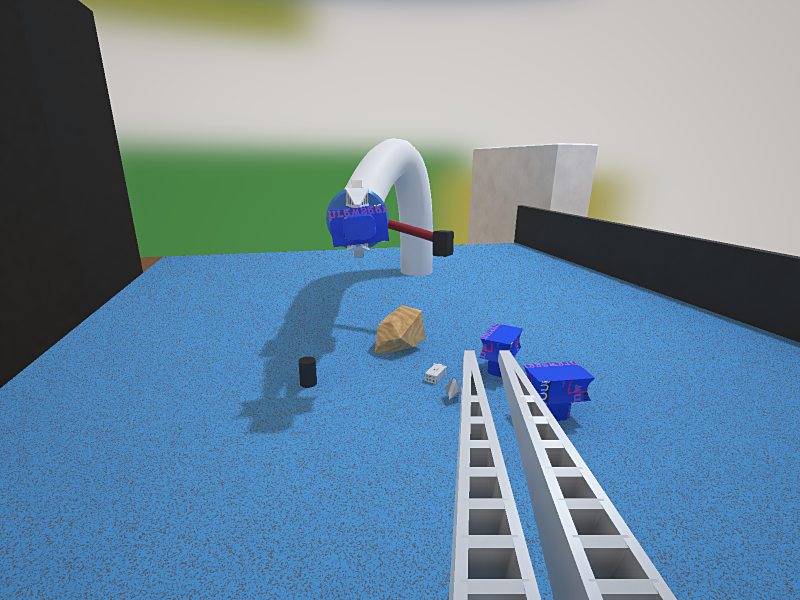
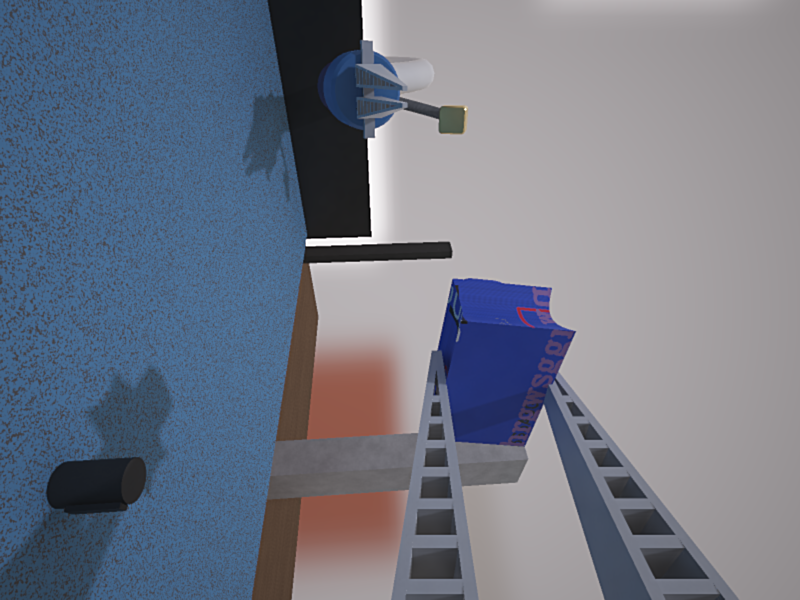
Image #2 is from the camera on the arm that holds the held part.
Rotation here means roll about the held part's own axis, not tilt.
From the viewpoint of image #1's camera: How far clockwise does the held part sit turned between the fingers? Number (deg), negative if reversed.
-6
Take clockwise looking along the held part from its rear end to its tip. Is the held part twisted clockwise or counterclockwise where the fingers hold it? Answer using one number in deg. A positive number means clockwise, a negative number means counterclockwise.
6
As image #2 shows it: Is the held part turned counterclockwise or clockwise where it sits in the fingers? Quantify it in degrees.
clockwise, 6°
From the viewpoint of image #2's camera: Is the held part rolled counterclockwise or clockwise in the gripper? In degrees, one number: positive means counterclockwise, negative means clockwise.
-6
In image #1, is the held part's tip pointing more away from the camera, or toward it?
toward
